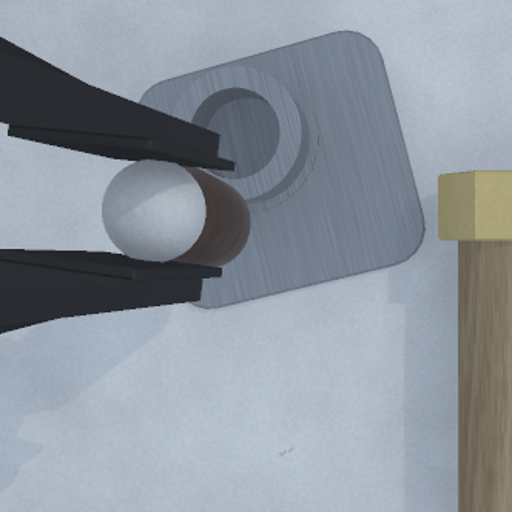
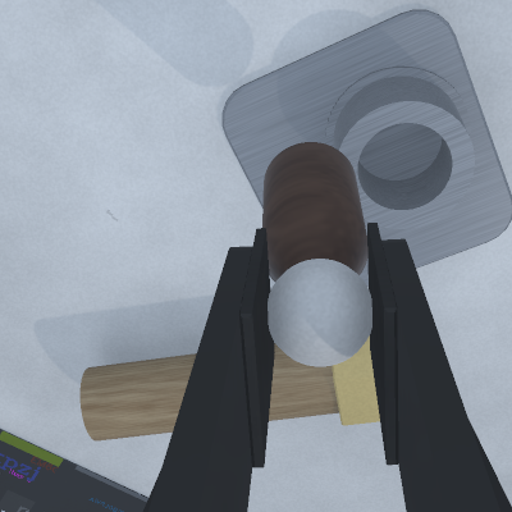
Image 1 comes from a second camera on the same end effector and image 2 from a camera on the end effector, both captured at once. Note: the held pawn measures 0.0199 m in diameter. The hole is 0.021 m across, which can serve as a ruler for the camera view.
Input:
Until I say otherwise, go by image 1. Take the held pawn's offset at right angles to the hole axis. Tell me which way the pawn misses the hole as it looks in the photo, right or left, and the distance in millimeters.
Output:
Left, 4 millimeters
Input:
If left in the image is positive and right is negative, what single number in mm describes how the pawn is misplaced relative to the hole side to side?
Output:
+4 mm
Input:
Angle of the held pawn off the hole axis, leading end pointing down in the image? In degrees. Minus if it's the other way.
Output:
2
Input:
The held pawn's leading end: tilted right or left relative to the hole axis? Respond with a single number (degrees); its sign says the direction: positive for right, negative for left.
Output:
-1
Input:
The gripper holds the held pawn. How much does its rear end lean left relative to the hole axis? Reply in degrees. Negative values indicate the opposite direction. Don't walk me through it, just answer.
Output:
-1
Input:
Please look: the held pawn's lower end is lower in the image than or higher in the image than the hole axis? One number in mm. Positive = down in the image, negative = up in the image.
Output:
21
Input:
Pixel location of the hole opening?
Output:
[234, 133]
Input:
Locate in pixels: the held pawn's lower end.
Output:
[206, 223]
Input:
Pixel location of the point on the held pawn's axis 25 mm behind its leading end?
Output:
[183, 217]
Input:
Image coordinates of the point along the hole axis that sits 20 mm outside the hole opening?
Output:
[217, 123]
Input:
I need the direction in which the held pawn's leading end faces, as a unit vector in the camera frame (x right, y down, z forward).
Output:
[0.16, 0.07, 0.98]
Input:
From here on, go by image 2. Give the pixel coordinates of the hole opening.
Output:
[404, 167]
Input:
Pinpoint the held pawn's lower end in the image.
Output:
[309, 184]
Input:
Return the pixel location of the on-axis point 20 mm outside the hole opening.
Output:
[414, 206]
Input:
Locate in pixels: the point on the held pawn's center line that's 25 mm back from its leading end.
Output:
[314, 240]
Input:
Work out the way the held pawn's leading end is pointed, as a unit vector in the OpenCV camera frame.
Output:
[0.03, -0.54, 0.84]
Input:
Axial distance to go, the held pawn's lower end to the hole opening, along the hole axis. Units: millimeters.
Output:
10 mm
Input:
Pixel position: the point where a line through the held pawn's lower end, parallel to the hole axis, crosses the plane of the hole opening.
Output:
[309, 165]
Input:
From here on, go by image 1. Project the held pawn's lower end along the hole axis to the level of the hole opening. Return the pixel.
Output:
[215, 224]
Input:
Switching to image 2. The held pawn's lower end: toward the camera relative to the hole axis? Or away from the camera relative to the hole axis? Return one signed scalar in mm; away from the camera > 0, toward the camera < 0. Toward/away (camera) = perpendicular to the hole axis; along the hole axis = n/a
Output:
-4
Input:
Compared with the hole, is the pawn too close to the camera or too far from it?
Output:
Too close
